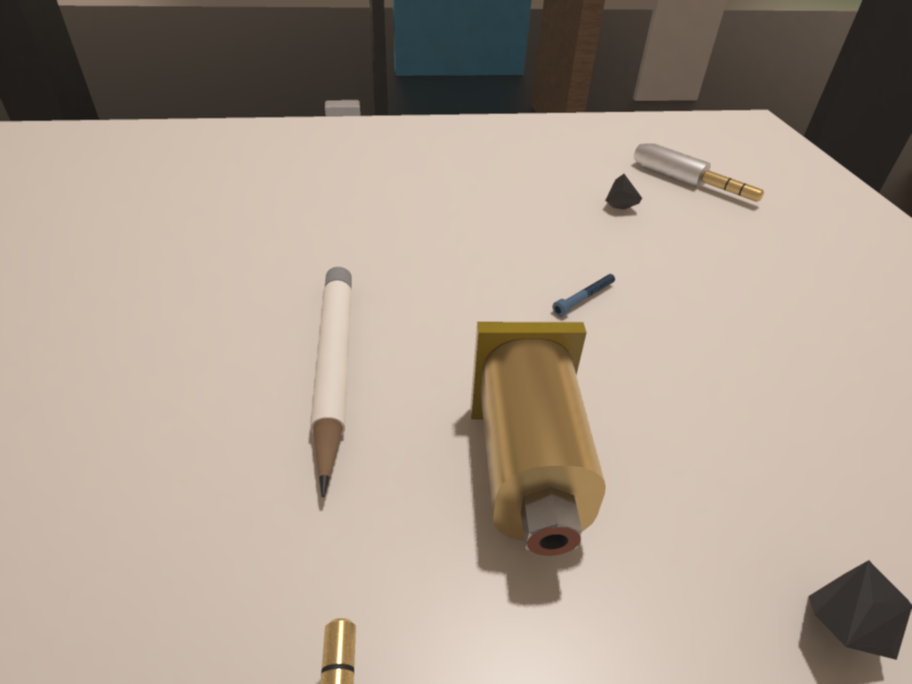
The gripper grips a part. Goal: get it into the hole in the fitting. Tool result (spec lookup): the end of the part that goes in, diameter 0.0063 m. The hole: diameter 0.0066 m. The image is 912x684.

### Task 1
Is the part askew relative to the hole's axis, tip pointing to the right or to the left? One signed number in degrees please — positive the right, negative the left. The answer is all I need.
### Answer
-2
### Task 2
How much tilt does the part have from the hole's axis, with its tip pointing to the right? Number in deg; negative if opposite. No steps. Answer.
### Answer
-2
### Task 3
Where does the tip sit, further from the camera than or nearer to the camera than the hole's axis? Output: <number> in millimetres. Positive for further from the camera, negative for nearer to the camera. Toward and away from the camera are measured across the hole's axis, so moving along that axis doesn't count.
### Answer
-1.3
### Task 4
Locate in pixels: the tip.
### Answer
[340, 622]
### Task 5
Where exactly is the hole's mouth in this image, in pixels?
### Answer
[553, 541]
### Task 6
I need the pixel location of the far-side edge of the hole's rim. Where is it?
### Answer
[552, 549]
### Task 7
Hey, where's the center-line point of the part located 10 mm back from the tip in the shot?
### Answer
[337, 675]
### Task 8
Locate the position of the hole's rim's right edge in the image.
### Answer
[568, 541]
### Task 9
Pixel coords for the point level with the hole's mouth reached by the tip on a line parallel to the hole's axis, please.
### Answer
[347, 548]
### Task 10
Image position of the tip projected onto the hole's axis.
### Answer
[566, 613]
